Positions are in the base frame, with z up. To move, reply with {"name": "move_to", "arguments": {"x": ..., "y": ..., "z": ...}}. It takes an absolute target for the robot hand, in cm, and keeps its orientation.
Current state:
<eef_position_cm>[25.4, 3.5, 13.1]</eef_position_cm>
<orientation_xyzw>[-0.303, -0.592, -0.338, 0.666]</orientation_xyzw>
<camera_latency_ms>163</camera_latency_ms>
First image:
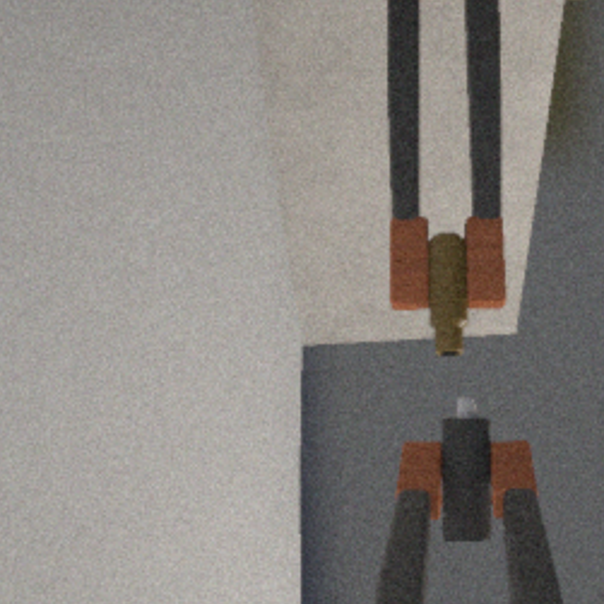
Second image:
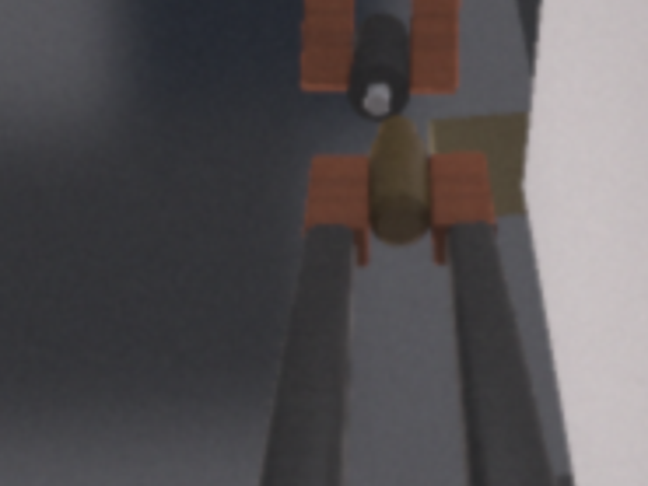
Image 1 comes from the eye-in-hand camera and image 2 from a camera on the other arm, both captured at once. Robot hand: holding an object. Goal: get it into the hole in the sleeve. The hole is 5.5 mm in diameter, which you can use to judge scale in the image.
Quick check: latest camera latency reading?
163 ms
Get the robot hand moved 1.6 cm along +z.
{"name": "move_to", "arguments": {"x": 25.4, "y": 3.5, "z": 14.7}}
